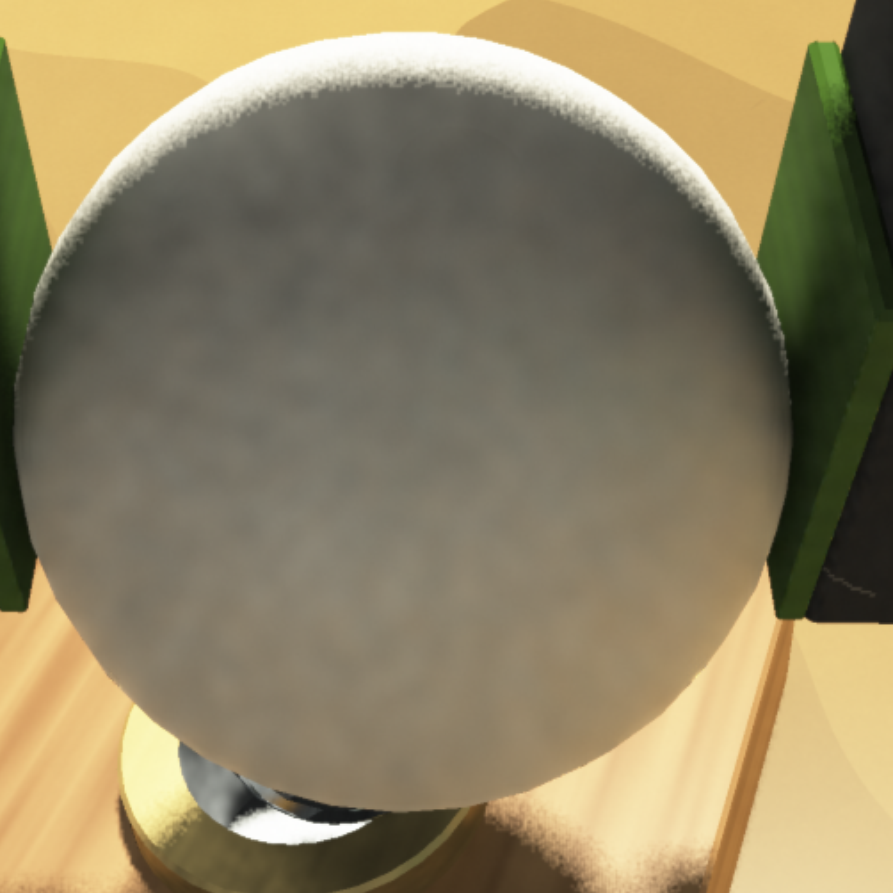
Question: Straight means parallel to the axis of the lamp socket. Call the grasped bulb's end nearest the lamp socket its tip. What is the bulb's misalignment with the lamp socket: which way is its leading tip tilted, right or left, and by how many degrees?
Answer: Left, 9 degrees

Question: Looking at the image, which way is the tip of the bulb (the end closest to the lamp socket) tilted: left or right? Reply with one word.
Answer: left

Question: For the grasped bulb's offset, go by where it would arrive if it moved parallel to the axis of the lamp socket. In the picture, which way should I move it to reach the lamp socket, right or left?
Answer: left

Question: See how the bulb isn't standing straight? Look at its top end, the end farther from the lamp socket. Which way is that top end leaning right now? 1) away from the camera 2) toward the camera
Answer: 2

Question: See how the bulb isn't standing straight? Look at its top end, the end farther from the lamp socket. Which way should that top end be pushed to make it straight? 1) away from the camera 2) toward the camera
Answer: 1

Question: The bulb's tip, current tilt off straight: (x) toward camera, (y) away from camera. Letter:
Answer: y

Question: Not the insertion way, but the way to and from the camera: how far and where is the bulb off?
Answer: 1 mm too close to the camera

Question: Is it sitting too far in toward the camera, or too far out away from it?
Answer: Too far in toward the camera

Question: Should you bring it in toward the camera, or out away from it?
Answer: Out away from it
